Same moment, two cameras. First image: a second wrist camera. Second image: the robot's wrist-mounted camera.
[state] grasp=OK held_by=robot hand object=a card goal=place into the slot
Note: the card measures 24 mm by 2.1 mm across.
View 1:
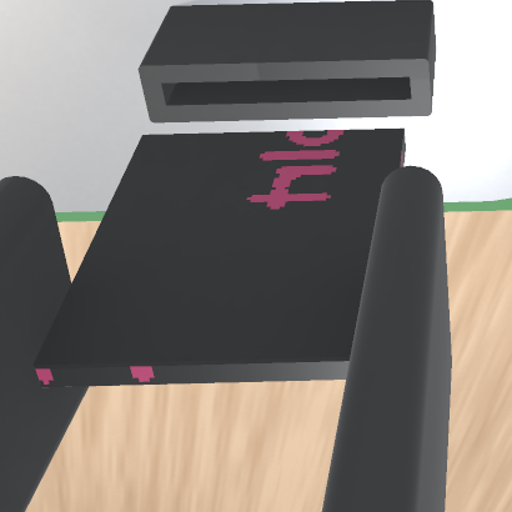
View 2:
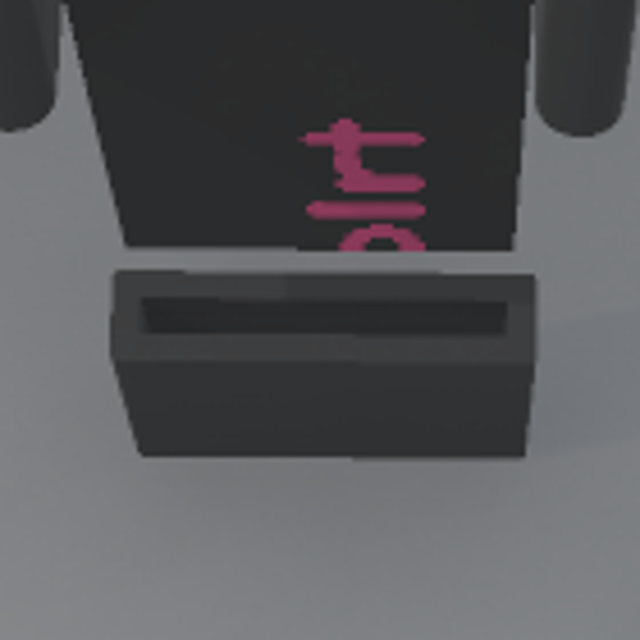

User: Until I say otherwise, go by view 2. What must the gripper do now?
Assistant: It's lined up and straight, so push it straight in.
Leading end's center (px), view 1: [275, 140]
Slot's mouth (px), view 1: [287, 91]
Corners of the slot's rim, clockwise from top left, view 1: [161, 83], [409, 76], [411, 99], [166, 105]
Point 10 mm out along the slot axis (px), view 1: [272, 143]
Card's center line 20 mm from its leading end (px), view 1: [237, 270]
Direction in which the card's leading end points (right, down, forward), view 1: [-0.02, -0.58, 0.82]
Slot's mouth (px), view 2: [323, 316]
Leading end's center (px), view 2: [320, 236]
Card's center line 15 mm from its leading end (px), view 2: [307, 79]
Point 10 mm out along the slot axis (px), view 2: [316, 231]
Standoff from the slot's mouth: 9.4 mm
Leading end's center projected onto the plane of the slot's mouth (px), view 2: [326, 316]
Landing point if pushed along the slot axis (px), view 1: [289, 91]
